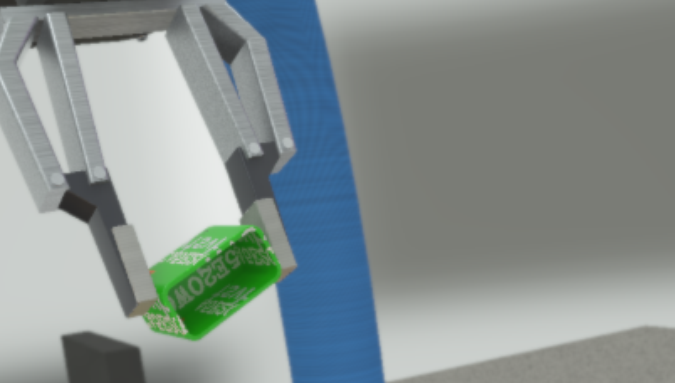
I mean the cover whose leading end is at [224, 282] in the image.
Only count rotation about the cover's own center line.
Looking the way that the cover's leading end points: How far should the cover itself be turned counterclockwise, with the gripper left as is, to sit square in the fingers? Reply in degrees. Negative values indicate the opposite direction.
22
